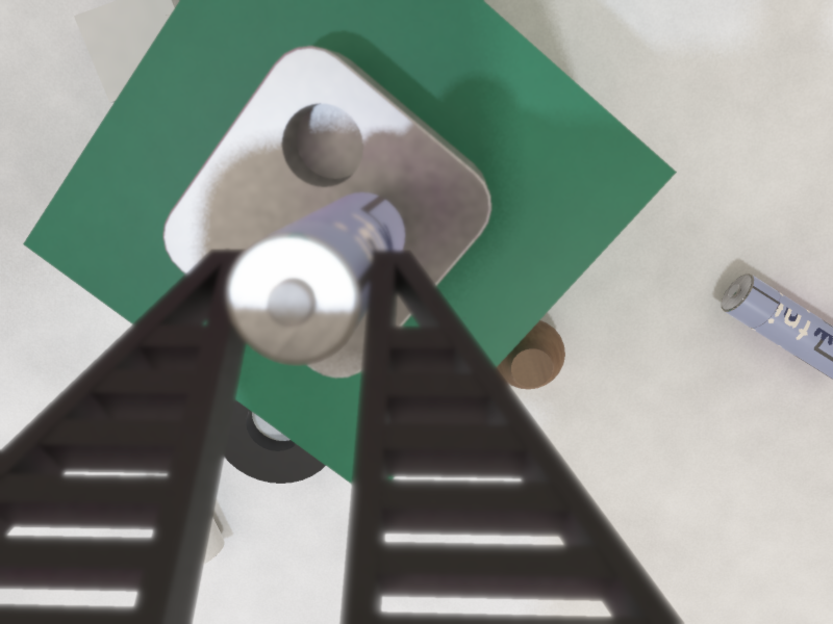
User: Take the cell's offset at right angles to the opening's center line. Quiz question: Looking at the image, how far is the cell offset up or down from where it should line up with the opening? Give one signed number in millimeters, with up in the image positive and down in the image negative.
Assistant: -13.9 mm

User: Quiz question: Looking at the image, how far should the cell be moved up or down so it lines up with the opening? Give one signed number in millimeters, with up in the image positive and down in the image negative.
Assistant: +13.9 mm

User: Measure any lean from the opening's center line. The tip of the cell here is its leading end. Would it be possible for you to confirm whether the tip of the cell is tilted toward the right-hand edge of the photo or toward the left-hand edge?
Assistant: It is tilted toward the right-hand edge.

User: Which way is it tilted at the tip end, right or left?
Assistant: right

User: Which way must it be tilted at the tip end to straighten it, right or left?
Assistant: left

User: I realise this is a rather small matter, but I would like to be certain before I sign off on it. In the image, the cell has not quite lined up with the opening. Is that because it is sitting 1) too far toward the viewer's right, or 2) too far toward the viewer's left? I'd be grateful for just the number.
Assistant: 1

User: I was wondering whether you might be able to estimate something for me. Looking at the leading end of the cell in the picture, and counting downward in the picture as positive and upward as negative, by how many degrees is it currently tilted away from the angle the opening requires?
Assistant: +3.2°

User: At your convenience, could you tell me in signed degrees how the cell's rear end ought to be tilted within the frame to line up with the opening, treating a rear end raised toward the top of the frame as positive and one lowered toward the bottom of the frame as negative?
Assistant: -3.2°

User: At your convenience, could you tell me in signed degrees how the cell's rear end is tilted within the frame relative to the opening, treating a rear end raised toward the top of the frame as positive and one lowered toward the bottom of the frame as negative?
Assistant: +3.2°
